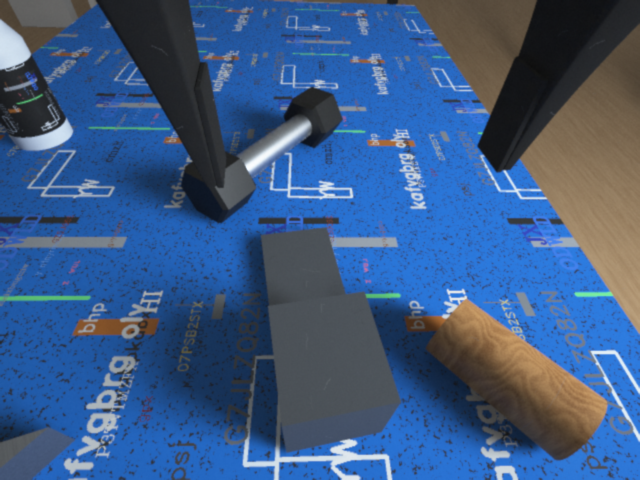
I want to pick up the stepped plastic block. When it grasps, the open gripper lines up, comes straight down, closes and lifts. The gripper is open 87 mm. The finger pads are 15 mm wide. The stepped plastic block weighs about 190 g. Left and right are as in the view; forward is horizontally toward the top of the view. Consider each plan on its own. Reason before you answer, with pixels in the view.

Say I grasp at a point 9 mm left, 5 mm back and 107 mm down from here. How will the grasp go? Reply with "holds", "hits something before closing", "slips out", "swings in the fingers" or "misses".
Open fingertips: (241, 340) and (399, 323)
Their height above the table: 40 mm
Way in: clear.
The fingers overlap it by 13 mm from their tips.
Width at the pads: 53 mm
Once gripped, the pads press on it head-on.
Weight: about 190 g
Center of mass: (320, 346), 0 mm horizontally from the middle of where it's gripped
The pads can hold that.
Answer: holds

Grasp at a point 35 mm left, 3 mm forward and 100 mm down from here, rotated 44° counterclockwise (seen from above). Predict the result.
Open fingertips: (209, 373) and (322, 263)
Their height above the table: 47 mm
Way in: clear.
The fingers overlap it by 6 mm from their tips.
They meet a corner or a slope.
That's too steep for friction to hold.
Answer: It slips out as the fingers close.
